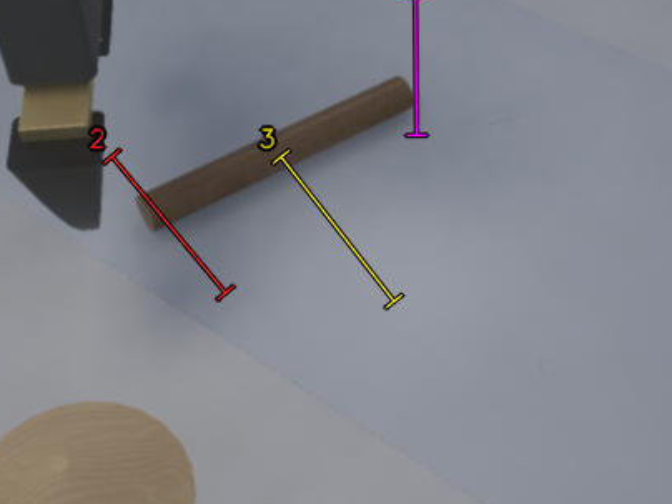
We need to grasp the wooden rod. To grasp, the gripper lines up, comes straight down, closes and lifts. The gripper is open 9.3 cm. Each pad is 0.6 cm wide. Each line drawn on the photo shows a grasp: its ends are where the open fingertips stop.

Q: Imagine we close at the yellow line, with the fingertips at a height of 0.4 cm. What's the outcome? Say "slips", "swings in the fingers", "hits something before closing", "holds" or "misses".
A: hits something before closing
